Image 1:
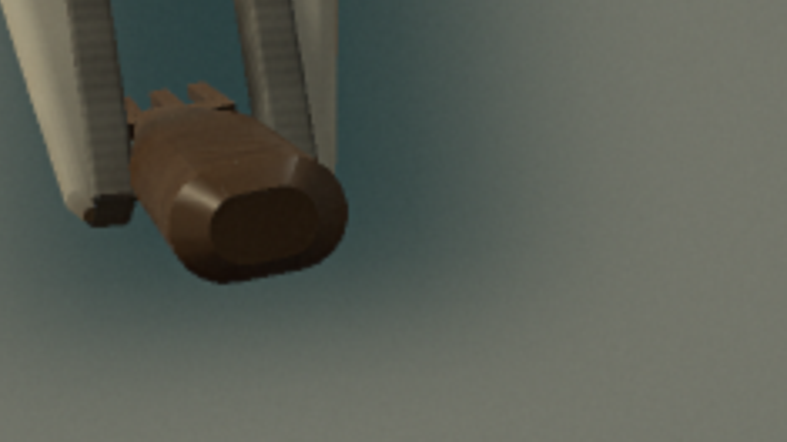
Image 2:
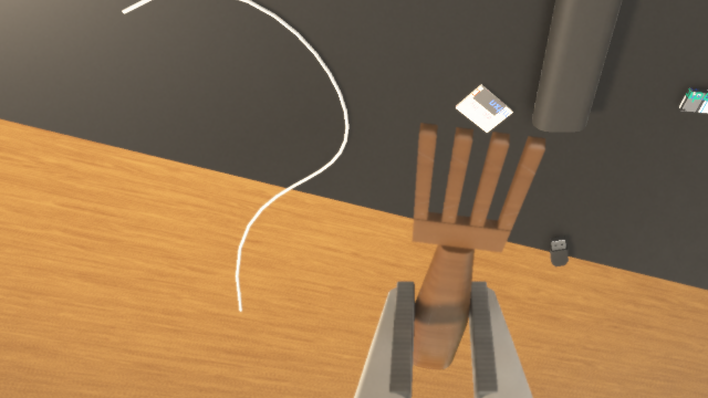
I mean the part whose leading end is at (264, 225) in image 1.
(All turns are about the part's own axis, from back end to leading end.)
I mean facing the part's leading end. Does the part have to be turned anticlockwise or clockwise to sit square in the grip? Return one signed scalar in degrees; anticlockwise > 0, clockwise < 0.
-6
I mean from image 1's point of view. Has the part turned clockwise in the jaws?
No
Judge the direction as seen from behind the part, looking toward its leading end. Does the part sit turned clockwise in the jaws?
Yes
